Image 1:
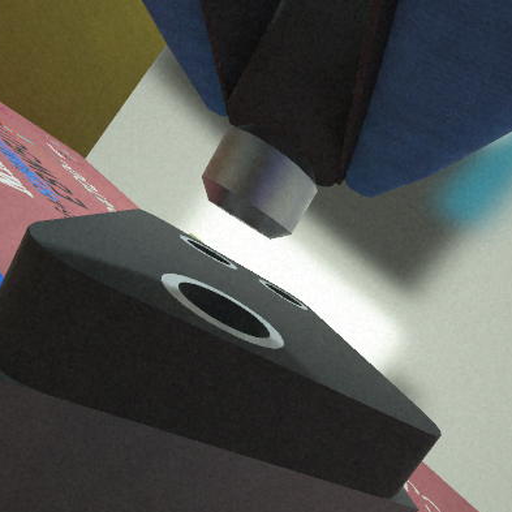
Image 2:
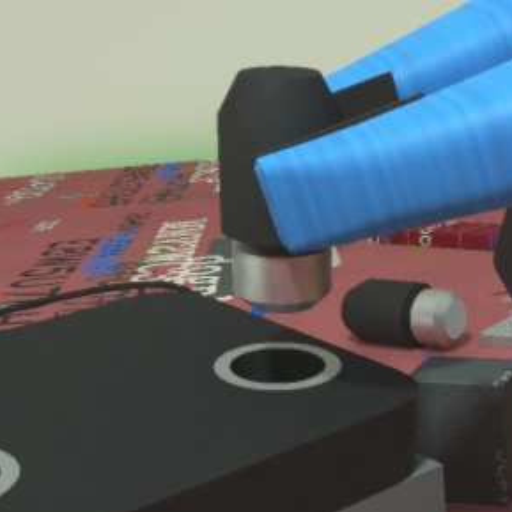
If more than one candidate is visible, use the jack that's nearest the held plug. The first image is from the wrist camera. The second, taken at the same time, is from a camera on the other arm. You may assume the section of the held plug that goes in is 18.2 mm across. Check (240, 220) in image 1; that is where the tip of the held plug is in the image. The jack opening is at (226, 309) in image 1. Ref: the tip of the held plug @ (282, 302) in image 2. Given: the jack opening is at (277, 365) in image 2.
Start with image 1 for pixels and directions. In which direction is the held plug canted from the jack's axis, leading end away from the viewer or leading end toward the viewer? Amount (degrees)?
0°
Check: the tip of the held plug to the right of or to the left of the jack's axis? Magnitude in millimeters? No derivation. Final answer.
6 mm left
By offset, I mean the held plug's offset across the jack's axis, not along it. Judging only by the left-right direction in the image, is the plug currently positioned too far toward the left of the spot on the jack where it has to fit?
Yes
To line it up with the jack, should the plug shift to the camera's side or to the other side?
the camera's side
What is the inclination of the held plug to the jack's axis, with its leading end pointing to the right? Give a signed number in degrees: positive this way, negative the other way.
0
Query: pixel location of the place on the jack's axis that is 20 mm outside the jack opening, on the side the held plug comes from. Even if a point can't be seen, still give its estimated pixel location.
(283, 213)
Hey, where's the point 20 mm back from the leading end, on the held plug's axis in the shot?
(299, 117)
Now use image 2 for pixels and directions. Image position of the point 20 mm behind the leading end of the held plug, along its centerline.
(281, 195)
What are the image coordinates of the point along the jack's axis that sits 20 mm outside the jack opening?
(276, 266)
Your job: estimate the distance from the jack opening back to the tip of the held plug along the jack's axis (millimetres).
15
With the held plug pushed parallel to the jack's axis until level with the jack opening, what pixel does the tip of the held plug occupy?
(283, 377)
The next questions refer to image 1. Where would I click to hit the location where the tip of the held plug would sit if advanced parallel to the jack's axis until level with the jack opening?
(199, 291)
